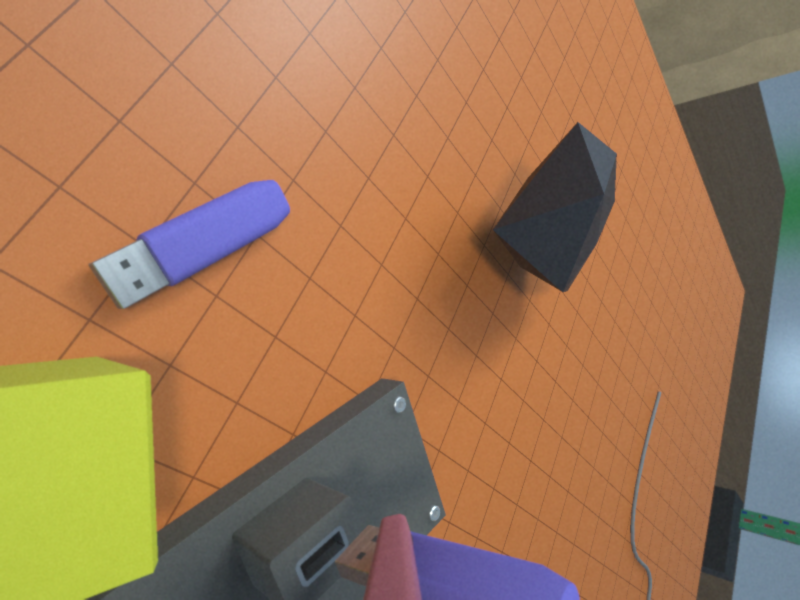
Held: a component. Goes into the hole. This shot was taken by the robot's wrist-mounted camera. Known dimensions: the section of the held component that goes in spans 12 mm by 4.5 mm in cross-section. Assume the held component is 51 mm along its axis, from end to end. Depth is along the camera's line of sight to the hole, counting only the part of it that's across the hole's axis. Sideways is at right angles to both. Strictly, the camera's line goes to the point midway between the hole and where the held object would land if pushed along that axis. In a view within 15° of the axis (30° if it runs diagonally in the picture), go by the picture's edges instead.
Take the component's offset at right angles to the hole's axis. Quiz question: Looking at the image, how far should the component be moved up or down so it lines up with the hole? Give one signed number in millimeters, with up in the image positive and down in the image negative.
-4.5 mm
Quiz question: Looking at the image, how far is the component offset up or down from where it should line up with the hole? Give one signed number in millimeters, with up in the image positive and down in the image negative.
+4.5 mm
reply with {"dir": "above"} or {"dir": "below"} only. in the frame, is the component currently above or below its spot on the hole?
{"dir": "above"}
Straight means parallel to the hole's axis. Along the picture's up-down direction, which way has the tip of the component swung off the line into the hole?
Downward
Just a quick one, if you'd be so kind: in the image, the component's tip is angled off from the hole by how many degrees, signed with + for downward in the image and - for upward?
+8°
